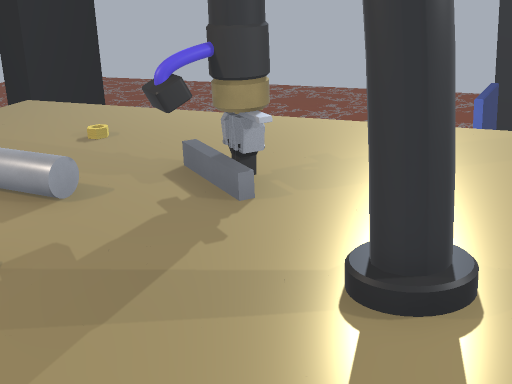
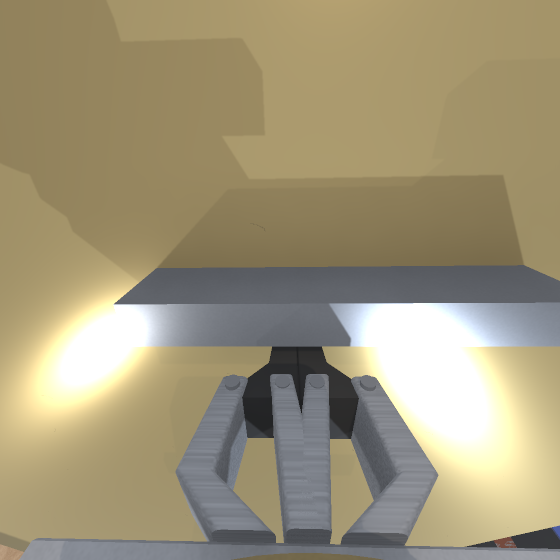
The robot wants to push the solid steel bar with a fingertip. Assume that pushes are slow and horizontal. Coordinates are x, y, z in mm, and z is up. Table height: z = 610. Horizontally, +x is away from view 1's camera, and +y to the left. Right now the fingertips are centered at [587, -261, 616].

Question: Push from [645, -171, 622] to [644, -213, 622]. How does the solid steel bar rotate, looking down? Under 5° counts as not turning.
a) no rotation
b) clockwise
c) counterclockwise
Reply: b
